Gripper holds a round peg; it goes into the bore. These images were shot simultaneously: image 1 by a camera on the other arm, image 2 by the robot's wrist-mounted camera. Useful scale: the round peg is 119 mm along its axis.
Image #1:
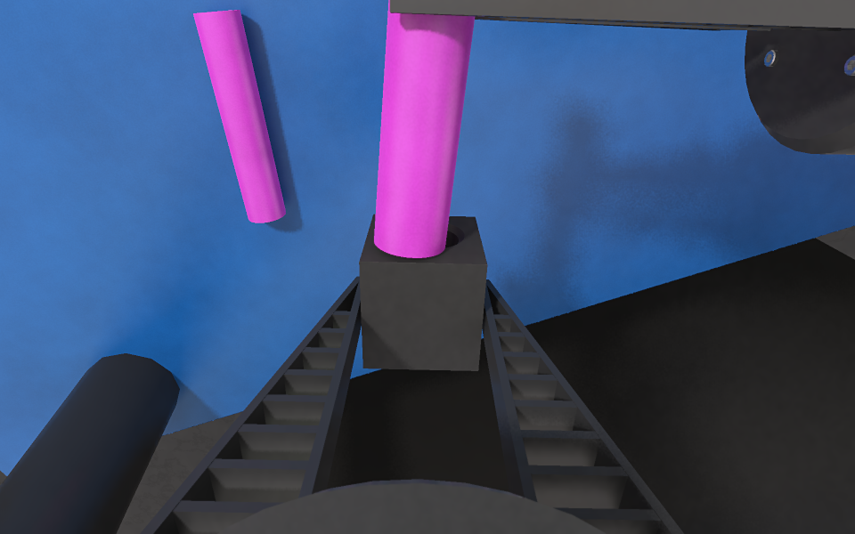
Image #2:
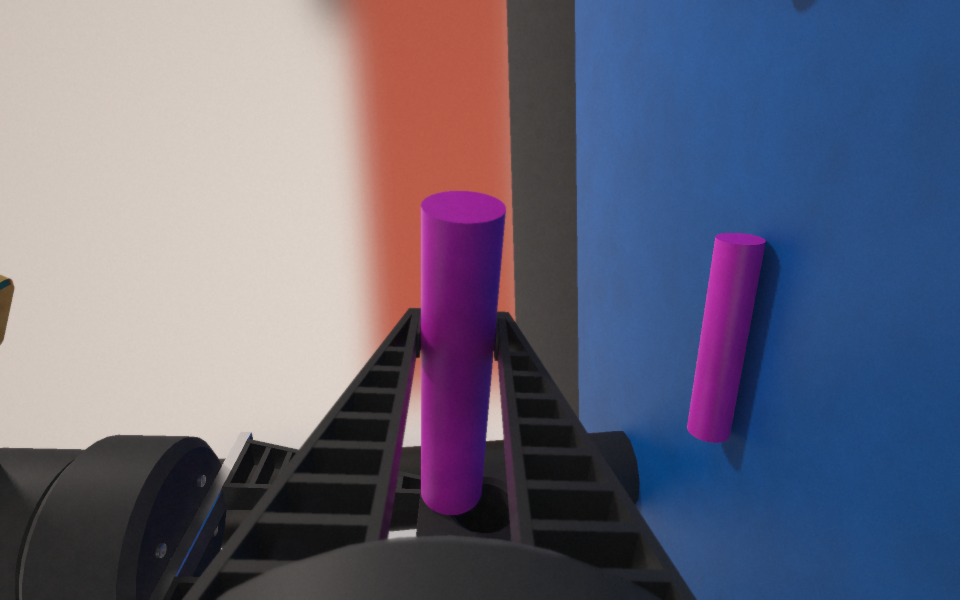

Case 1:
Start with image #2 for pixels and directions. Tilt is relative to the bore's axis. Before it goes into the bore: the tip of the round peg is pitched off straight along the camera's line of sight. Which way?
Away from the lens

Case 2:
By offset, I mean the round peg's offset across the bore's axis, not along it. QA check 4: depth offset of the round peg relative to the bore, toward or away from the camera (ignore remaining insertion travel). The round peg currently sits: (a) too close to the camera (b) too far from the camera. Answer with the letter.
b

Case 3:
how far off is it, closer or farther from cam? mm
farther, 4.6 mm
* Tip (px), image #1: [409, 242]
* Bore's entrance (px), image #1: [425, 233]
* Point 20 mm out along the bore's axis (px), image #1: [426, 179]
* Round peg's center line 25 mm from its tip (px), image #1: [416, 170]
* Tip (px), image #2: [451, 489]
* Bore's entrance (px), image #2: [483, 503]
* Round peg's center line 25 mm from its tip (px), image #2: [453, 443]
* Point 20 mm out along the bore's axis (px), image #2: [486, 464]
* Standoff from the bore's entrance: 1.7 mm
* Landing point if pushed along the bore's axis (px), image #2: [451, 492]
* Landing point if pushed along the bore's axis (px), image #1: [409, 247]

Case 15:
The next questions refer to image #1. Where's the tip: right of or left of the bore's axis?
Left

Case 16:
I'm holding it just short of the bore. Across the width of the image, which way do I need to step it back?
To the right.
